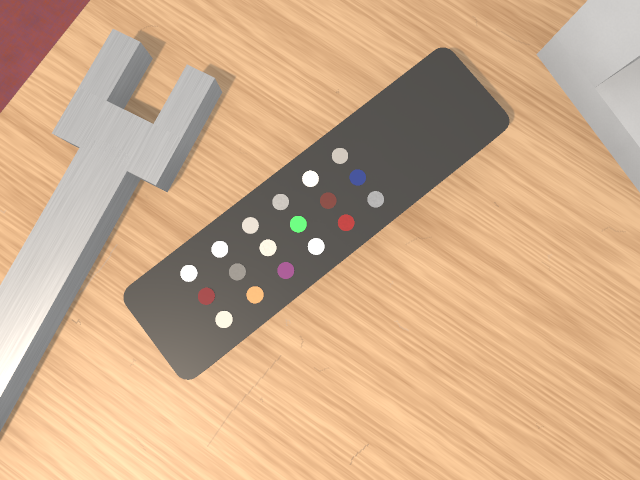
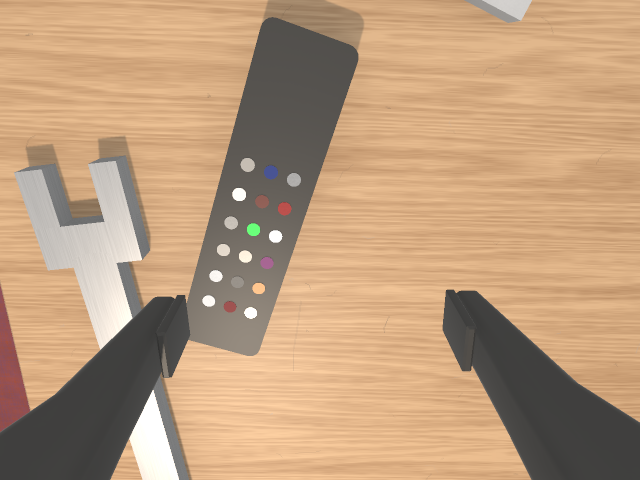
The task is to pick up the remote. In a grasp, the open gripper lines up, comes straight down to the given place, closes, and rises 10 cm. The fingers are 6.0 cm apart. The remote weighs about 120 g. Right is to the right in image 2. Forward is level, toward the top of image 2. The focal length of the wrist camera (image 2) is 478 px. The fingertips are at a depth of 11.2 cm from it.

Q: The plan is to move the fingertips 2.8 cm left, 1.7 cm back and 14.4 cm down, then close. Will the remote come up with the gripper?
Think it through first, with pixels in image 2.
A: Open fingertips: (203, 206) and (317, 204)
Their height above the table: 1.2 cm
Way in: clear.
The fingers overlap it by 0.7 cm from their tips.
Width at the pads: 5.2 cm
Once gripped, the pads press on it about 20° from head-on.
Weight: about 120 g
Center of mass: (261, 203), 0.2 cm horizontally from the middle of where it's gripped
The pads can hold that.
Answer: Yes

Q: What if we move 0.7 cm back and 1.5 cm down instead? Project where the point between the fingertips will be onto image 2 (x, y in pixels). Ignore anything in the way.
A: (315, 305)

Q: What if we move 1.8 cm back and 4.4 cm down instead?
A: (315, 292)

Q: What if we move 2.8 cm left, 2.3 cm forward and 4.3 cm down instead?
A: (223, 175)

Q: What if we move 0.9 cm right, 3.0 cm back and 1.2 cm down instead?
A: (348, 384)

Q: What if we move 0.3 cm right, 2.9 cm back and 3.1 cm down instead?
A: (325, 344)
